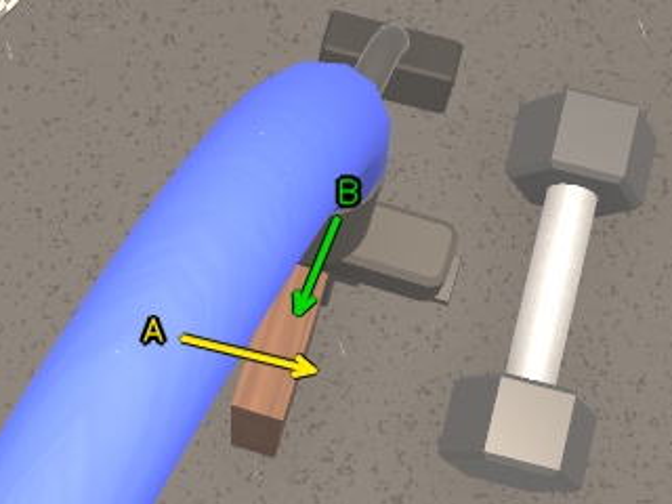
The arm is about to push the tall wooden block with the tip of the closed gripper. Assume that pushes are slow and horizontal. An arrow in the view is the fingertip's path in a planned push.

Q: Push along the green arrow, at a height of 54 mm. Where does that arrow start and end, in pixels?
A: From [336, 219] to [298, 312]

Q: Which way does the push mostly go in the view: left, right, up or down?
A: down

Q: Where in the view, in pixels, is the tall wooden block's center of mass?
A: [276, 364]

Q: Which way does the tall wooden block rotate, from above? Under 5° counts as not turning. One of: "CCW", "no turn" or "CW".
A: no turn
